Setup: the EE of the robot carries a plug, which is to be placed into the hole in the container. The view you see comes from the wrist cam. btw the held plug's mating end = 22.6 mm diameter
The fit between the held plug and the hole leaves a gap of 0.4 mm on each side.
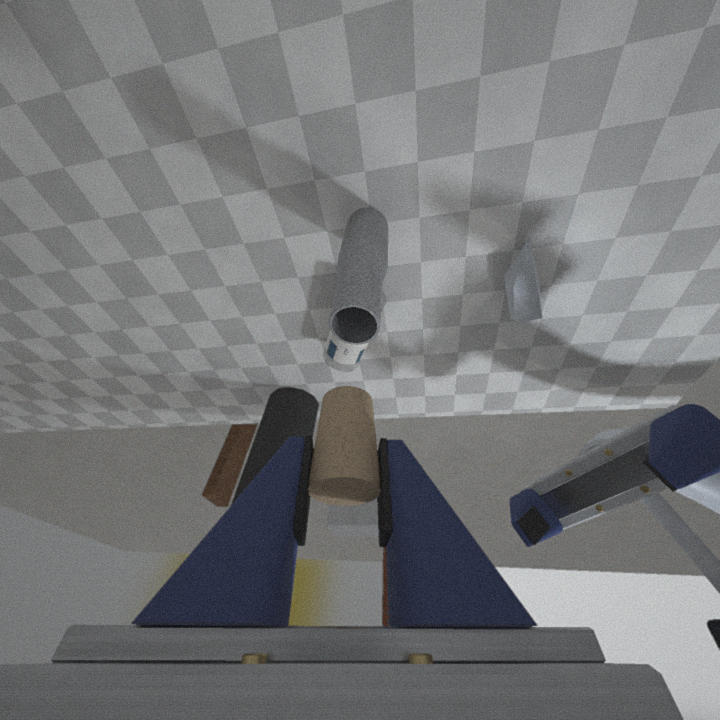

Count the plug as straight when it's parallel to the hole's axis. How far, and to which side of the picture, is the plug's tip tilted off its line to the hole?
4° to the left

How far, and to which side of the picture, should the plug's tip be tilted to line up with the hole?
4° to the right

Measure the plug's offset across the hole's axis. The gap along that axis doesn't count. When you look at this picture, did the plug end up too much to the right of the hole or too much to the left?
right

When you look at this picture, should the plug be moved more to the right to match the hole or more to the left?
left

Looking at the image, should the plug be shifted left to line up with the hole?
Yes

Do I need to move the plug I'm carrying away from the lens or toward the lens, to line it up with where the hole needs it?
I need to move it toward the lens.

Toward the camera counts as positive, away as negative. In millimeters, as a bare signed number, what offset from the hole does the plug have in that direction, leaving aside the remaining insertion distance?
-3.7
